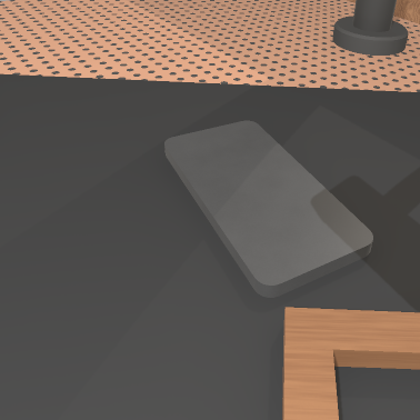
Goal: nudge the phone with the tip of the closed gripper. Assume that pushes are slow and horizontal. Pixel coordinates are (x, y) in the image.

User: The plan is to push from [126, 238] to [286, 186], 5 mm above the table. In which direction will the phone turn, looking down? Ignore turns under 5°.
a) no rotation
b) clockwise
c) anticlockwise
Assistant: c
